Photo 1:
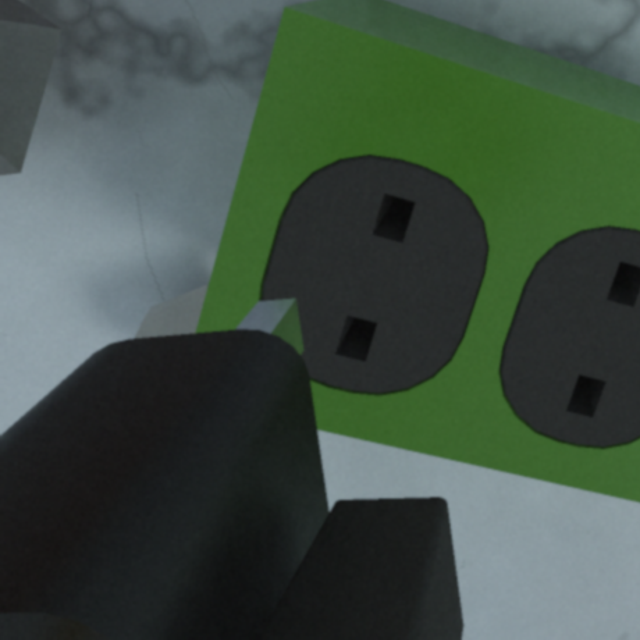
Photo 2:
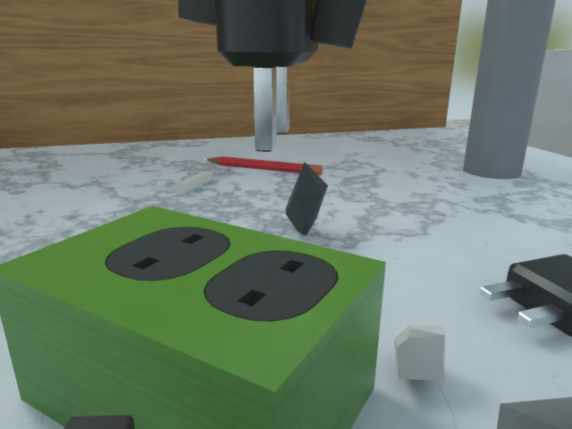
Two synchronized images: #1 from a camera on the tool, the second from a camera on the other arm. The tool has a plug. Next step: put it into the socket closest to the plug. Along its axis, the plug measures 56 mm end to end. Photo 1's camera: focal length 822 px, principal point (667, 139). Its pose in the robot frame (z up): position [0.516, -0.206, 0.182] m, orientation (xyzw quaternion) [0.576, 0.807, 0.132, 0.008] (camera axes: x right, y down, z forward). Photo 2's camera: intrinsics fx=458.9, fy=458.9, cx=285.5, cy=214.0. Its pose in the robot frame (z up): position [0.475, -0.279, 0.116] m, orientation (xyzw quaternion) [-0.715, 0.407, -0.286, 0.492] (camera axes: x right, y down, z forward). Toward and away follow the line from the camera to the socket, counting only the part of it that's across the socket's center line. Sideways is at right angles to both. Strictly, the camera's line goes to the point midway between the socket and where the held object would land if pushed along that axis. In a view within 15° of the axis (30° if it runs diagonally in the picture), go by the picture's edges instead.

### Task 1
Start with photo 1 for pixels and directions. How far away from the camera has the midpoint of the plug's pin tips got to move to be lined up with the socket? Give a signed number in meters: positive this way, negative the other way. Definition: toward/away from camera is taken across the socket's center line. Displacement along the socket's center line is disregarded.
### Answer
+0.0005
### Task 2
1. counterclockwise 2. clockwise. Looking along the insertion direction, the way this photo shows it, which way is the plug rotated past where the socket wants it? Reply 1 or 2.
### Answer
1
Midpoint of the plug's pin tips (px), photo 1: (296, 412)
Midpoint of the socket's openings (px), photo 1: (374, 279)
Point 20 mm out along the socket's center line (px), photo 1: (345, 334)
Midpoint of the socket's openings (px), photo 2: (273, 280)
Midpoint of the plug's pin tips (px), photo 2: (274, 140)
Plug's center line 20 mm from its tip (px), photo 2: (274, 58)
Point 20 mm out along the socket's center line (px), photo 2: (273, 216)
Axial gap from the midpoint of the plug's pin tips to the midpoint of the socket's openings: 0.0416 m
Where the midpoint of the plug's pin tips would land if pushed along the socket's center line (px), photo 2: (274, 282)
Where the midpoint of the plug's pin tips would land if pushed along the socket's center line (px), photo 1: (371, 274)
